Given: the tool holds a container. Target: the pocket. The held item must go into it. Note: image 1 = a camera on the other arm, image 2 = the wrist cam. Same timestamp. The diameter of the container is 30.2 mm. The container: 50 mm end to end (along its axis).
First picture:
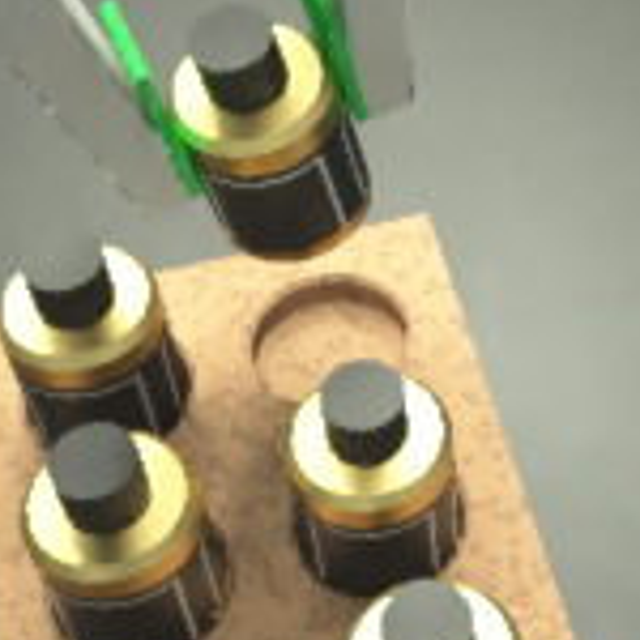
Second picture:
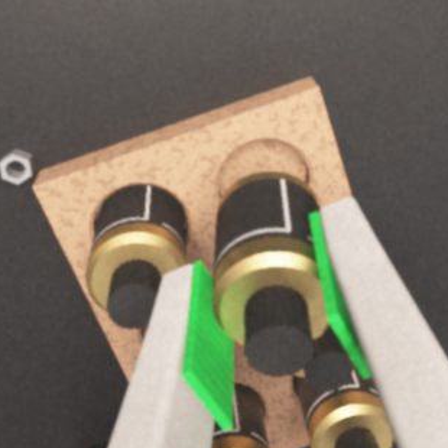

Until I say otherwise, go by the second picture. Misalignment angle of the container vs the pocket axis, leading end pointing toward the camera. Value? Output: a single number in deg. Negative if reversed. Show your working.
If it were straight, the container would be seen about 30° from end-on
It's seen about 36° from end-on
Its tail end leans 36 - 30 = 6° away from the camera, so its leading end points toward the camera
=> +6

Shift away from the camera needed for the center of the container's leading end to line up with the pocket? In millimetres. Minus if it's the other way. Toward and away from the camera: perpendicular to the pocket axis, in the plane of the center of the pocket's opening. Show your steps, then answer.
The second picture: leading end at (268, 211), pocket at (264, 184)
The first picture: leading end at (297, 204), pocket at (329, 338)
Let g be the gap along the axis, d the offset away from the second picture's camera, and s the offset to the right in the second picture
s ≈ -1.4 mm
In the second picture it looks 7.6 mm out along the axis: 0.47 g + 0.88 d + 0.01 s = 7.6
In the first picture it looks 26.9 mm out along the axis: 0.61 g - 0.79 d + 0.04 s = 26.9
Solving: g = 32.7 mm, d = -8.8 mm
=> +8.8

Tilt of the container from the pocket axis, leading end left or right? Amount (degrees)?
right, 8°
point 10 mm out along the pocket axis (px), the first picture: (325, 308)
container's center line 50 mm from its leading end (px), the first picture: (229, 37)
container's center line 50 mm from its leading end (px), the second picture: (279, 351)
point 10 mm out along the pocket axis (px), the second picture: (269, 198)
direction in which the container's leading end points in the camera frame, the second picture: [-0.02, -0.40, 0.92]
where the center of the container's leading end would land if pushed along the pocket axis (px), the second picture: (253, 164)
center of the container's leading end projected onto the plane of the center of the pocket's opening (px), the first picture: (315, 307)
